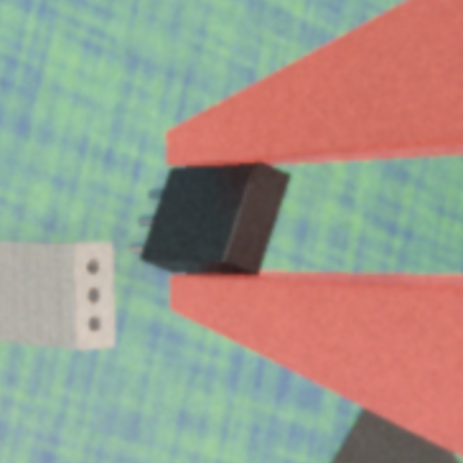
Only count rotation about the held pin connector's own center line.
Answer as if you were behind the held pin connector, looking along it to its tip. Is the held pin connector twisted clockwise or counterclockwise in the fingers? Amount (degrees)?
Clockwise, 22.0°
